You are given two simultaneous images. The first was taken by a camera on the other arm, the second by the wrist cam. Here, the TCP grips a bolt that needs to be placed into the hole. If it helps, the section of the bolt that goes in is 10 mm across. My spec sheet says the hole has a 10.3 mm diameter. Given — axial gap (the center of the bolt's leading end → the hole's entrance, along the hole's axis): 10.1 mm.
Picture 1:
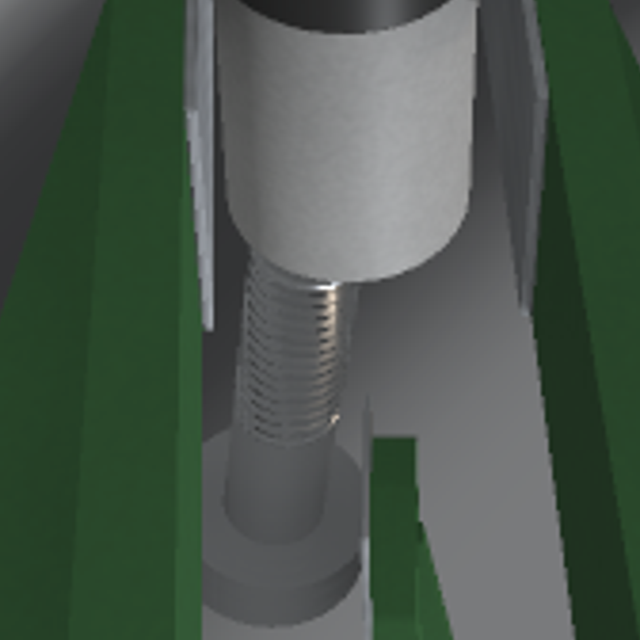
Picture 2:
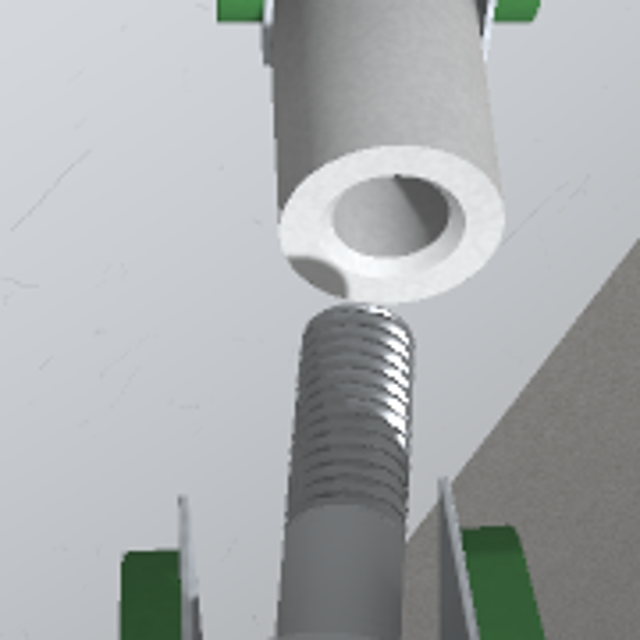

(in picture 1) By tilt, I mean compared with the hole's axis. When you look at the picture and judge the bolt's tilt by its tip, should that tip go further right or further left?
The tip should go further left.
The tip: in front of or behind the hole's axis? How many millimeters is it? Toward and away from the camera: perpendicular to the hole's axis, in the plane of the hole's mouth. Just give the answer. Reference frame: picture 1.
Behind, 2.9 mm
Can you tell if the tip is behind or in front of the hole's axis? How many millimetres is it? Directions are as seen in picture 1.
Behind, 2.9 mm
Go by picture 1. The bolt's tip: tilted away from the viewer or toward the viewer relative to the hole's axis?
Away
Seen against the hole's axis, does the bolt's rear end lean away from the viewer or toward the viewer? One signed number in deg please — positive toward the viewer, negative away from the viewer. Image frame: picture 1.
2
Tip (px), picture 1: x=308, y=242
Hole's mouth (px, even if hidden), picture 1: x=347, y=187
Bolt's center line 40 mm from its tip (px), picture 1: x=271, y=522
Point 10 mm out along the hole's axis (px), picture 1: x=348, y=267
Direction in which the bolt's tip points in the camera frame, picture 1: [0.10, -0.77, -0.62]
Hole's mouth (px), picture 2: x=391, y=228
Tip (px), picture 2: x=358, y=339
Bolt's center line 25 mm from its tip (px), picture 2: x=342, y=576
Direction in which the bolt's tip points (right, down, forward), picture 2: [0.07, -0.82, 0.57]
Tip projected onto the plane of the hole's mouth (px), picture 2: x=351, y=252
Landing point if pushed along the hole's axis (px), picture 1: x=305, y=161
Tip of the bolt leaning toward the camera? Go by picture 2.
No
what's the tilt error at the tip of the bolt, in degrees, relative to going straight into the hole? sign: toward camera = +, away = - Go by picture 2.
-2°
